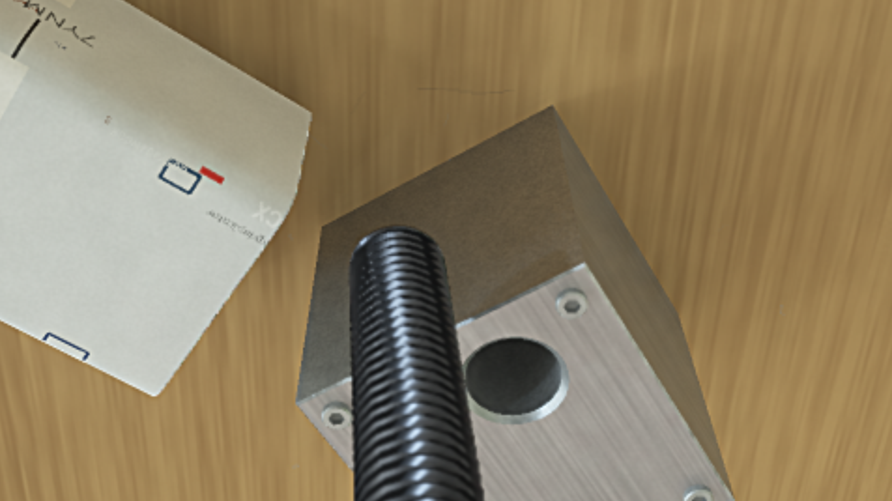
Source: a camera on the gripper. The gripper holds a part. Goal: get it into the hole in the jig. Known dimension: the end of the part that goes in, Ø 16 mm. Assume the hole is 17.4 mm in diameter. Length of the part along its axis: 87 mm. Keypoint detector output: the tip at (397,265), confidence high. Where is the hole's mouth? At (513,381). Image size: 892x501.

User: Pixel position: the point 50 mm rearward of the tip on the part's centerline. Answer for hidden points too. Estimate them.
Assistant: (415,460)
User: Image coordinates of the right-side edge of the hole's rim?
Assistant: (562,380)
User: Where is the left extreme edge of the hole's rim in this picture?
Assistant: (464,383)
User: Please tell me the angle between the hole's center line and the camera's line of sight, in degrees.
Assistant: 38°
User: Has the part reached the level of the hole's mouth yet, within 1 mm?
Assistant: no
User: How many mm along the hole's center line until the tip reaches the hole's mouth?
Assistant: 6.3 mm
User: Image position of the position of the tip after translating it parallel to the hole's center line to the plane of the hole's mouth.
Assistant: (398,245)
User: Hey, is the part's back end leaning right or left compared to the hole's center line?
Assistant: right
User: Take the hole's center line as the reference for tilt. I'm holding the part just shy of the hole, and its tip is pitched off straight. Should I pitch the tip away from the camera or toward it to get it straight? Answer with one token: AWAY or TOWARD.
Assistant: TOWARD
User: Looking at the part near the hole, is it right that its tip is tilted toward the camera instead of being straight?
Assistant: No
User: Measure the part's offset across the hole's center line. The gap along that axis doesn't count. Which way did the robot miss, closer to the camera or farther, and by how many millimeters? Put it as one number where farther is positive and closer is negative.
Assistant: -29.3 mm
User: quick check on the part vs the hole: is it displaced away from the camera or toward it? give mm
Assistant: toward the camera, 29.3 mm
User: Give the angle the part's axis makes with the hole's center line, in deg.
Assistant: 5°
